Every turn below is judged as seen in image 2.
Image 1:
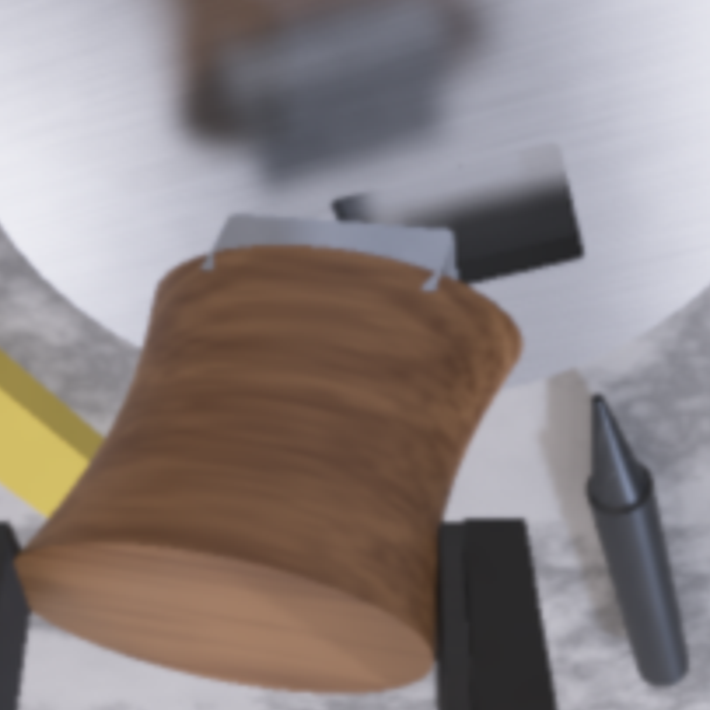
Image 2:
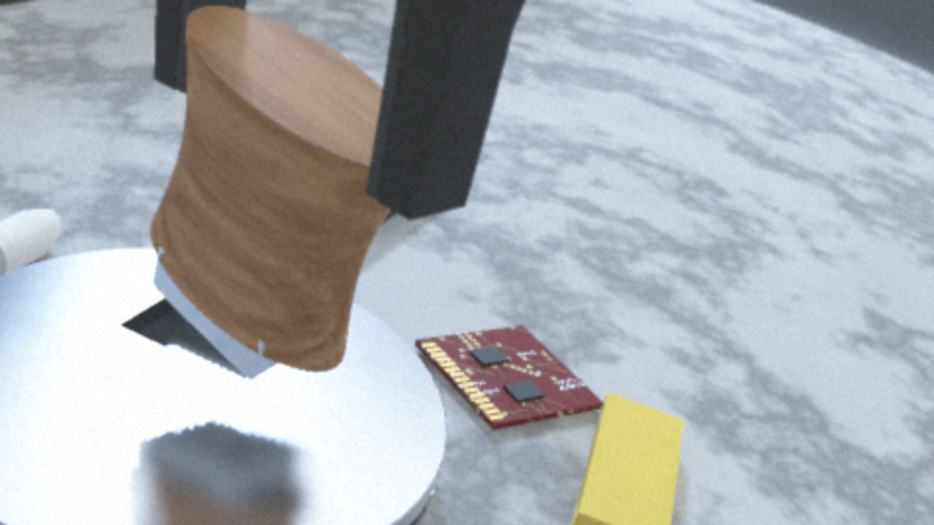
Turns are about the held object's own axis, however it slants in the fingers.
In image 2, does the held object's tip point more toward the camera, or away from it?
away
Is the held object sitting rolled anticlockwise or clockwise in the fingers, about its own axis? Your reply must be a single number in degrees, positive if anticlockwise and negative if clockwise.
7
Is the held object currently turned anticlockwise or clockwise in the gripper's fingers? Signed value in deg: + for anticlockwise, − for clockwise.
7
